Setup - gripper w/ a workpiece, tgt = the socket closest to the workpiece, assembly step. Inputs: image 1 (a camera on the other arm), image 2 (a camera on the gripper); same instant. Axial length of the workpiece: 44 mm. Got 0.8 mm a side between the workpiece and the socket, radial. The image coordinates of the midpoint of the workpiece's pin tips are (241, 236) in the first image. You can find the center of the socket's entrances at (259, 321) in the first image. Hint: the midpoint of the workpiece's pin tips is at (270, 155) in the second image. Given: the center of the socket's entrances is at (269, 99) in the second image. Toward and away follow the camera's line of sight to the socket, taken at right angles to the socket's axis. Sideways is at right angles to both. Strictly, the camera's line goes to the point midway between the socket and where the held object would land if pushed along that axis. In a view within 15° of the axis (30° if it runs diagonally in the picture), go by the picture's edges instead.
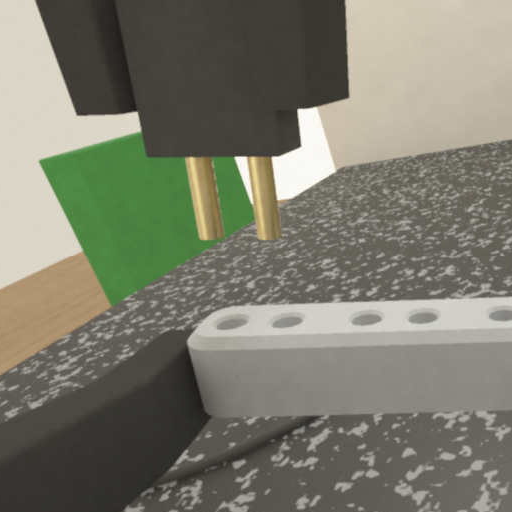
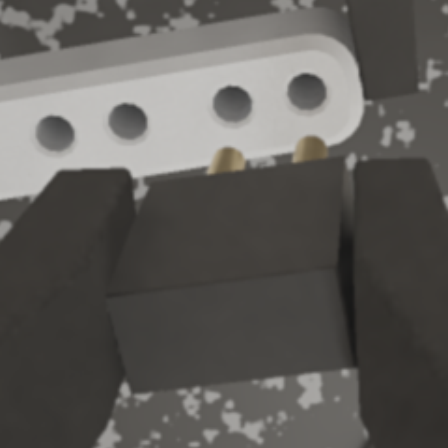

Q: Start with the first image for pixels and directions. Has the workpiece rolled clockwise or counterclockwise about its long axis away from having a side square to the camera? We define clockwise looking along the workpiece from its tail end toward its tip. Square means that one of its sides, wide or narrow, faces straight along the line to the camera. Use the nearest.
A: clockwise
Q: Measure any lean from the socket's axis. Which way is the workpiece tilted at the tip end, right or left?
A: Left
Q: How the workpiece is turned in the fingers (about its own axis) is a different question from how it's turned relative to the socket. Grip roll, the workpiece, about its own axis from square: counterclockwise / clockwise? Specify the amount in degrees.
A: 7° counterclockwise
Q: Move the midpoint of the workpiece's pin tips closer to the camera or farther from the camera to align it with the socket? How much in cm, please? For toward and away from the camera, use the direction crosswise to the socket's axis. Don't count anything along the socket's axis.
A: 0.23 cm closer
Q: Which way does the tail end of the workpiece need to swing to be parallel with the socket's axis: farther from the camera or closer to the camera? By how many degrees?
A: 1° closer
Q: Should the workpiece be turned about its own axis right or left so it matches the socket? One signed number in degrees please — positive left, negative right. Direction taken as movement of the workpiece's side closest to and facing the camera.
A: -1
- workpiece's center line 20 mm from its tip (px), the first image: (225, 136)
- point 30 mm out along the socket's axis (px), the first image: (230, 182)
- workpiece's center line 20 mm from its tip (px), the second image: (254, 224)
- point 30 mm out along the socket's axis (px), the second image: (253, 177)
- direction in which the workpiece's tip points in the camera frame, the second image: [0.02, -0.38, 0.93]
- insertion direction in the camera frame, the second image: [0.00, -0.34, 0.94]
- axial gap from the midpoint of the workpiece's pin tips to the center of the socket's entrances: 1.84 cm
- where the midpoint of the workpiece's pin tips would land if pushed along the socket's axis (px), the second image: (278, 110)
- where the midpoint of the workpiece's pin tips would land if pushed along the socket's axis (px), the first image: (257, 317)
